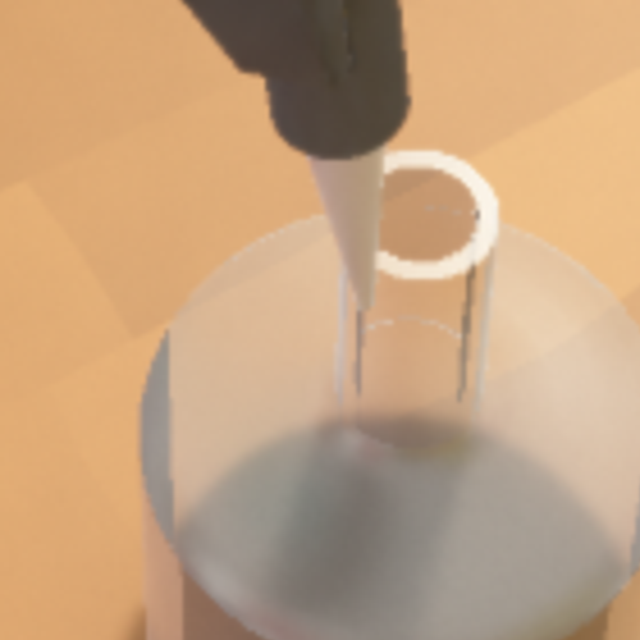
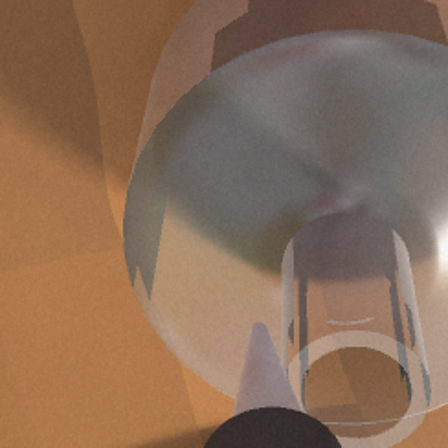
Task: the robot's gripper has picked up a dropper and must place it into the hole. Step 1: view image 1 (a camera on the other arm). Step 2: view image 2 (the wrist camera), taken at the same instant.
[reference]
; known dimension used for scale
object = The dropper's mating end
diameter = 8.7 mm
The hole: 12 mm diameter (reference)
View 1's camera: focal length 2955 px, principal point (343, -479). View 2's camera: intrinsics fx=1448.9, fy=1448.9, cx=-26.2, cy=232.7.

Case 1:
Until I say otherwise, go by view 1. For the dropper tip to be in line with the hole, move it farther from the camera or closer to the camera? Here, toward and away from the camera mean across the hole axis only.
Farther

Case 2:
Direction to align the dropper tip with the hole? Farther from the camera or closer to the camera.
Farther
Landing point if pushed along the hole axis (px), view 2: (259, 314)
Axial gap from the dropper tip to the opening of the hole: 3.3 mm
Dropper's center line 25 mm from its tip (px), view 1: (344, 139)
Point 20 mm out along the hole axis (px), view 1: (428, 87)
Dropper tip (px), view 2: (259, 329)
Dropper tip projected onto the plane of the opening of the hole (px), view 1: (364, 323)

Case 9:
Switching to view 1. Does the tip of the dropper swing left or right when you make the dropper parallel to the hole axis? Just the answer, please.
Left
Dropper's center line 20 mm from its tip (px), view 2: (267, 417)

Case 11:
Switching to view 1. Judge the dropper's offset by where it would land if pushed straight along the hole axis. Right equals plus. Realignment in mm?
5.0 mm

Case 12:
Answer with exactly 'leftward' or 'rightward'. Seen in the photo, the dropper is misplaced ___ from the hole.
leftward
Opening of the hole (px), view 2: (355, 393)
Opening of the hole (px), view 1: (420, 213)
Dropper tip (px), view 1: (365, 303)
